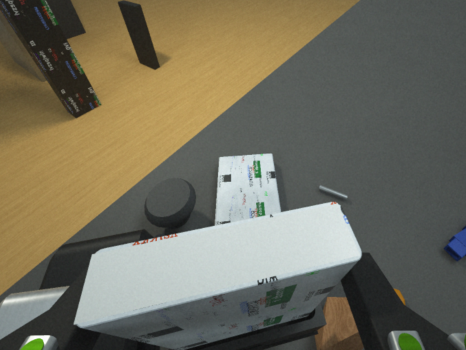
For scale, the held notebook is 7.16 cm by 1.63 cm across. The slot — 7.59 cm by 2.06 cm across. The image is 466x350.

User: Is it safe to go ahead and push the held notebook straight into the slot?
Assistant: Yes. It's lined up and straight, so slide it straight in.

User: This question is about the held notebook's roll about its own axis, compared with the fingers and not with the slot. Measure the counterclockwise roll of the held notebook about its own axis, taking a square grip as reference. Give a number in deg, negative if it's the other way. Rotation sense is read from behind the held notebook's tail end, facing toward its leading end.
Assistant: +11

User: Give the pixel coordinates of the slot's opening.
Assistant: (246, 310)

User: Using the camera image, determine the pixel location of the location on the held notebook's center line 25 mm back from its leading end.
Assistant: (241, 304)

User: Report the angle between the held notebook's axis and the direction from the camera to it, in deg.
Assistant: 7

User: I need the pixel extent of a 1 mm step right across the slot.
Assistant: 1.8

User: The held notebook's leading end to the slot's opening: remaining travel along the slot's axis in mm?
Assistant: Unclear when looking along the axis: roughly 0 to 12 mm. A side view would settle it.

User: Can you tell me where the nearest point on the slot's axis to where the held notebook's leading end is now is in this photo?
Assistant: (246, 310)

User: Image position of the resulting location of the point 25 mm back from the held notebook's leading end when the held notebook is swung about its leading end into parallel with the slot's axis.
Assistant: (241, 305)

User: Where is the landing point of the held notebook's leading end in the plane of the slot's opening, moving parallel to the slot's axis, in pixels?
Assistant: (243, 313)
